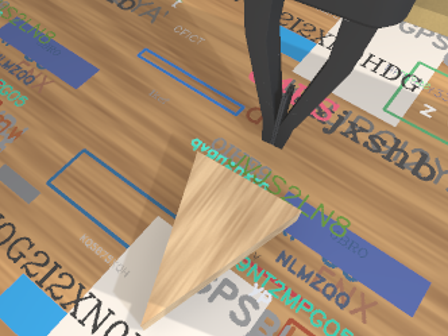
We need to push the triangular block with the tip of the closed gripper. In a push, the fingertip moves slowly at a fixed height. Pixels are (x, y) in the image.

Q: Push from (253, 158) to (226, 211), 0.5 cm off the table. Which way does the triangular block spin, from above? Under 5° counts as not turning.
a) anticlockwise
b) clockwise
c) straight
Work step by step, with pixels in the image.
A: In the image, it goes mostly down.
The center of mass is at (215, 228).
The push's line passes through the center of mass.
Pushing down, through the center of mass, slides it with almost no turn.
Answer: c
